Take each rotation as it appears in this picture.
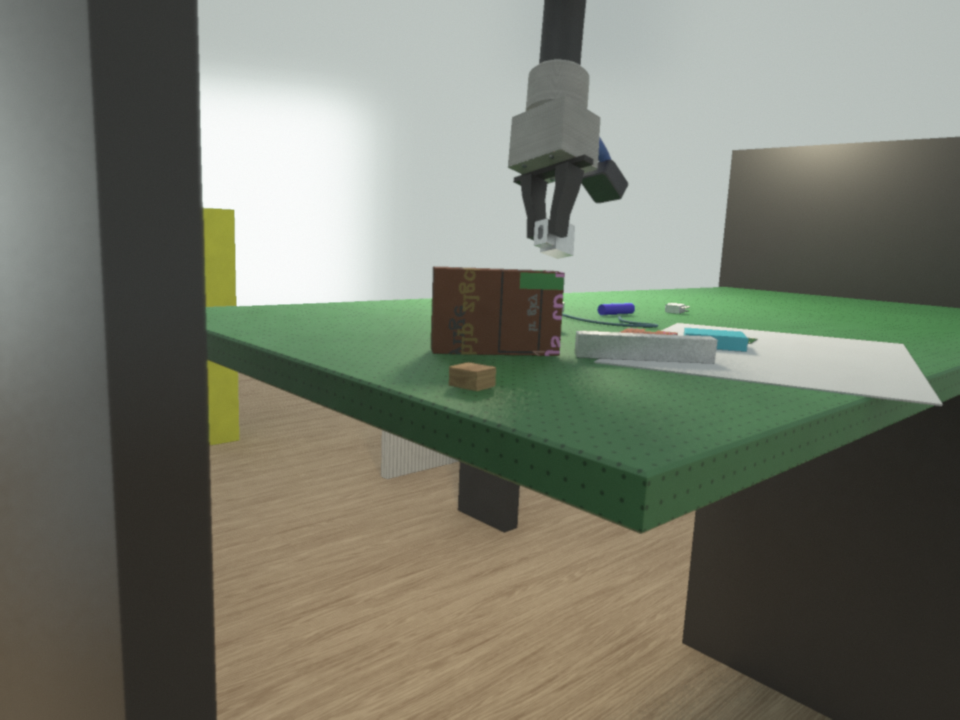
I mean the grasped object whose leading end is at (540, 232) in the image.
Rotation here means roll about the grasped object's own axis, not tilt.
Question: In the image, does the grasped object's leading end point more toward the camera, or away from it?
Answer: Toward
